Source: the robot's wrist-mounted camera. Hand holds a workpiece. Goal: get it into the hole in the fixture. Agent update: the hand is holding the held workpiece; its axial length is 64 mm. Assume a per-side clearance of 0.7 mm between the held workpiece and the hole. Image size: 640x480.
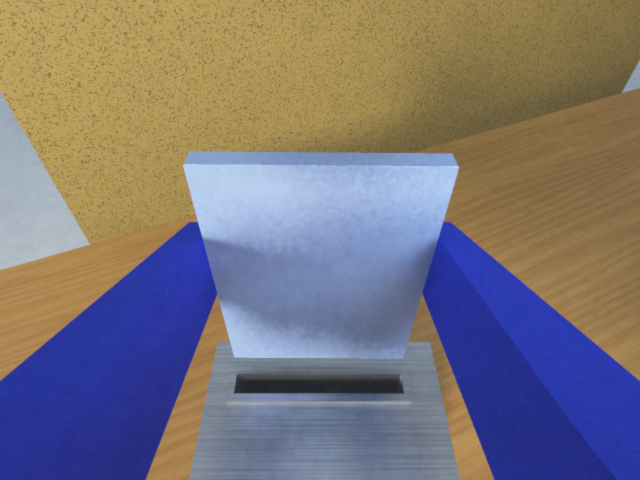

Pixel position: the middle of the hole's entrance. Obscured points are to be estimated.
[319, 383]
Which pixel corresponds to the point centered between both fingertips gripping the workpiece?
[320, 251]
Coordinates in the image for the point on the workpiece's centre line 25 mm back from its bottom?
[319, 297]
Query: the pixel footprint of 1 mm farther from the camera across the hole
3.3
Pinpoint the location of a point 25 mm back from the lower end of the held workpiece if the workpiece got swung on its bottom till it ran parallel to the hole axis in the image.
[318, 299]
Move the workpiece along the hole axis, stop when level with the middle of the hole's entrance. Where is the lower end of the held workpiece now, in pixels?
[318, 366]
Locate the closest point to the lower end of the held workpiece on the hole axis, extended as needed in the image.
[318, 369]
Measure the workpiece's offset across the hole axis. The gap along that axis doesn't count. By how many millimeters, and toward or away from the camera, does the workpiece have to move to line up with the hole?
5.6 mm toward the camera.
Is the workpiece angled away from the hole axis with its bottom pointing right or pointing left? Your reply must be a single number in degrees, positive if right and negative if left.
-1
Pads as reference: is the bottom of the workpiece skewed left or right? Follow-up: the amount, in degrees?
1° left
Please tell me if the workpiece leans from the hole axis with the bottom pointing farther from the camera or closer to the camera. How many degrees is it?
1° closer
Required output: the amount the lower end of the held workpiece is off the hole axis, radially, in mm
5.6
